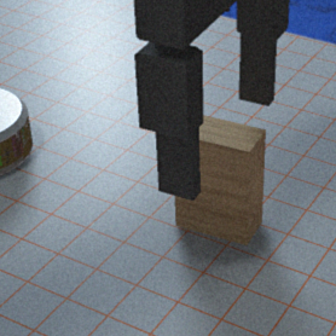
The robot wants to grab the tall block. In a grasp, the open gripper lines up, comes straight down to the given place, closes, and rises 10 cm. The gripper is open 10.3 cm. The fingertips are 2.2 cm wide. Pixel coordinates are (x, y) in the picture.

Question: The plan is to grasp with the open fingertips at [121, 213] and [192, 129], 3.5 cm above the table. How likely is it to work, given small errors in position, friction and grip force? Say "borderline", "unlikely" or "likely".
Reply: unlikely
